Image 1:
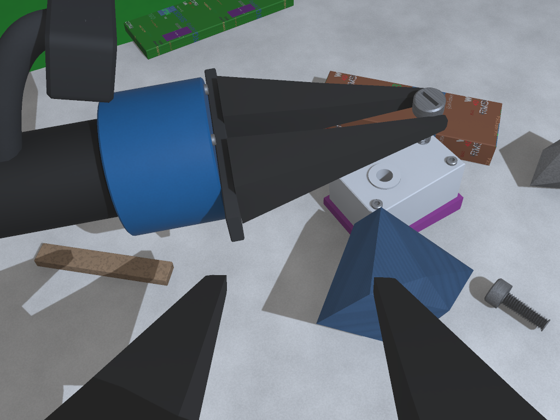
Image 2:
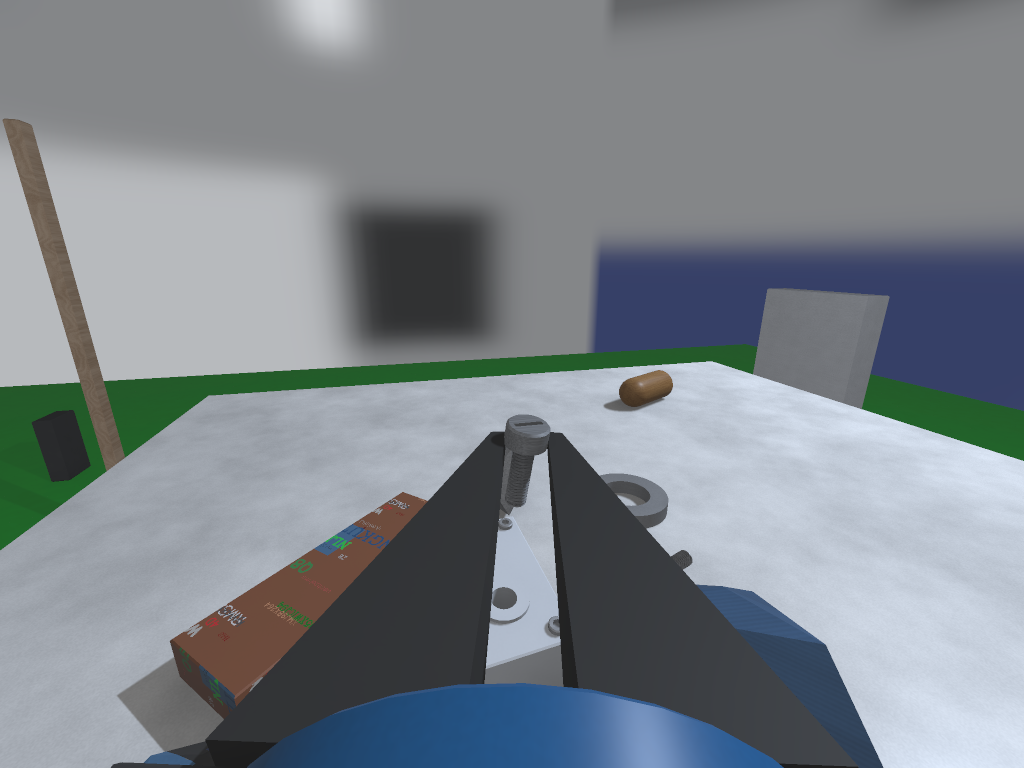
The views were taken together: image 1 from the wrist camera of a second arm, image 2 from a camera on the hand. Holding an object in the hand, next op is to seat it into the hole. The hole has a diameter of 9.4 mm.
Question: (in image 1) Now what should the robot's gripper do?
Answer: Swing the object's rear end 7° farther from the camera, pivoting on its tip. Shift the object 17.8 mm left and 4.5 mm closer to the camera. Then slide it straight in.
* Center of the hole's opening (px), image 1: [384, 175]
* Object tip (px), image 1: [422, 139]
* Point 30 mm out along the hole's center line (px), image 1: [387, 138]
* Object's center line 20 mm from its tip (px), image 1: [426, 115]
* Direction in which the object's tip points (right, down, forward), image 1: [0.11, 0.49, 0.87]
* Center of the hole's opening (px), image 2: [503, 597]
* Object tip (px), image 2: [515, 500]
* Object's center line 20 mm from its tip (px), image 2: [523, 454]
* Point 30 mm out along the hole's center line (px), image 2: [506, 528]
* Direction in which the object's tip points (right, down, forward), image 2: [-0.14, 0.91, 0.39]
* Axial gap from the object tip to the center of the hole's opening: 27.5 mm
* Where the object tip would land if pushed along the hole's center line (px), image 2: [512, 559]
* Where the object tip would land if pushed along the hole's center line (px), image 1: [417, 172]
